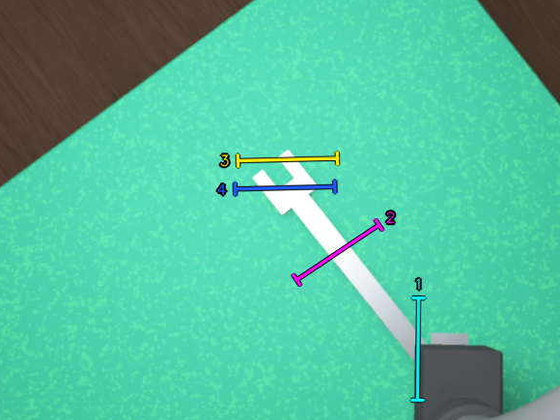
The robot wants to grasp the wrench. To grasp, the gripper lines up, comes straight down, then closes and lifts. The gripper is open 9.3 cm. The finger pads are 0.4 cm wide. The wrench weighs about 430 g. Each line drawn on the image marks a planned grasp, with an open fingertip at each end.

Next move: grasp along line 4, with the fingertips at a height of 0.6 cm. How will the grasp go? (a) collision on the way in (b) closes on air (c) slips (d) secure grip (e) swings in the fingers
e
